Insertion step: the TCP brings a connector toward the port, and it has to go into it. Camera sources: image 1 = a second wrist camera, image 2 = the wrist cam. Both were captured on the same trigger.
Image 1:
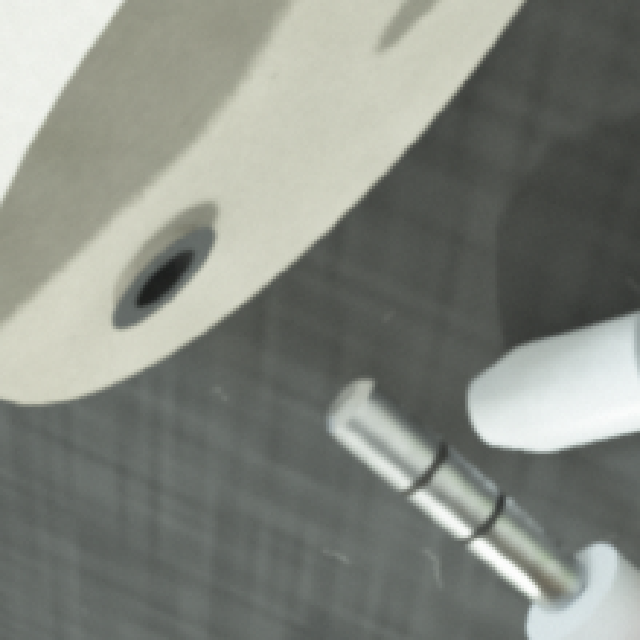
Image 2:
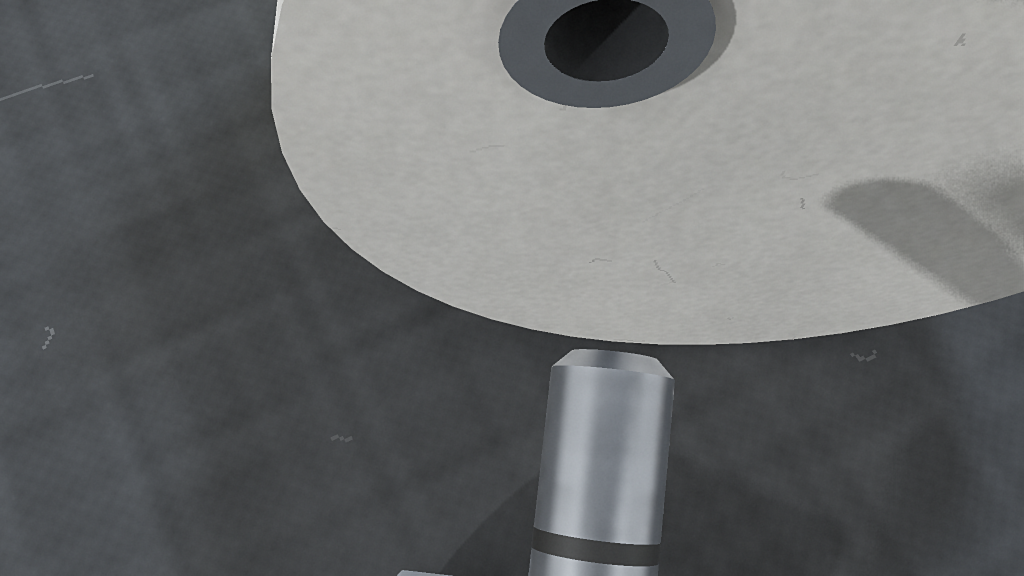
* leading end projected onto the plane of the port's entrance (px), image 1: (201, 261)
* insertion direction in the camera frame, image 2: [-0.03, -0.91, 0.42]
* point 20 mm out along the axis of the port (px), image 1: (346, 453)

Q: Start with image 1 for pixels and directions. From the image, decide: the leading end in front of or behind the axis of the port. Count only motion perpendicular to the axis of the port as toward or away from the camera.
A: behind

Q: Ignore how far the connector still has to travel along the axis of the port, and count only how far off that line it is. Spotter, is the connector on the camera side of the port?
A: No
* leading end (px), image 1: (342, 399)

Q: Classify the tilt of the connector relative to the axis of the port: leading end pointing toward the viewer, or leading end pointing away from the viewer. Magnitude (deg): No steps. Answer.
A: toward, 17.2 degrees
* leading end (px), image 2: (614, 355)
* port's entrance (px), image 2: (606, 42)
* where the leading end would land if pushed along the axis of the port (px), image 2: (594, 99)
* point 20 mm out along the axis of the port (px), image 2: (637, 395)
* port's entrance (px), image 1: (164, 278)
